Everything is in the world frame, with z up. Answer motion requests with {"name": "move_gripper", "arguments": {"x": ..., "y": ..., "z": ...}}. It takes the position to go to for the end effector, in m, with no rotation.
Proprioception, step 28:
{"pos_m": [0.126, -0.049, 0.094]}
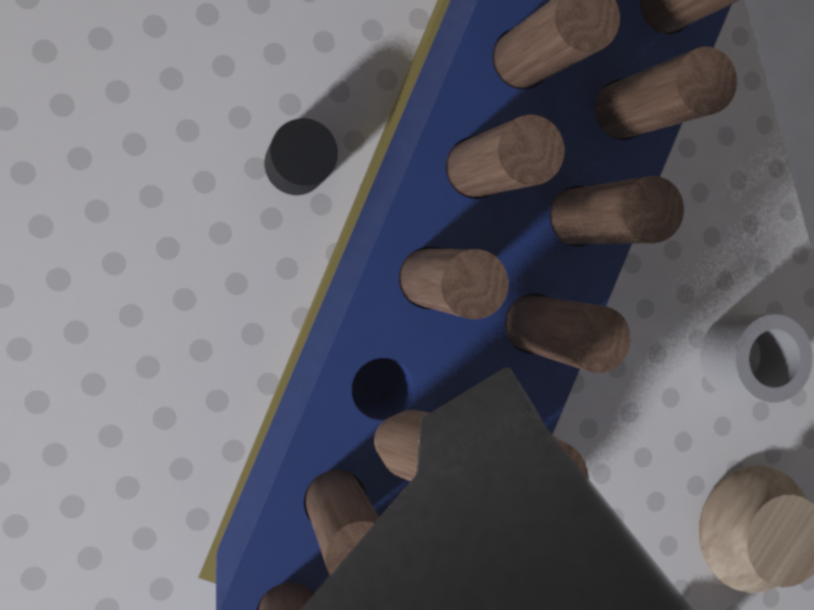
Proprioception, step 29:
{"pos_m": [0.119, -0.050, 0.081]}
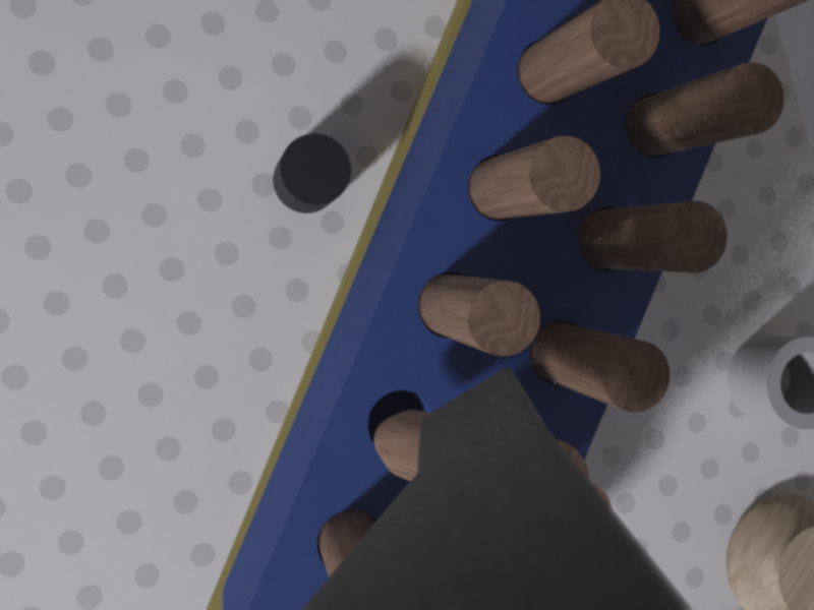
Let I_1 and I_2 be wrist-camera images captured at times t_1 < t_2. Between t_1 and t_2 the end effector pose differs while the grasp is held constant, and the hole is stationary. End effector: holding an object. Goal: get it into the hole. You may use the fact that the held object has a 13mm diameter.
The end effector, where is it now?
[0.119, -0.050, 0.081]
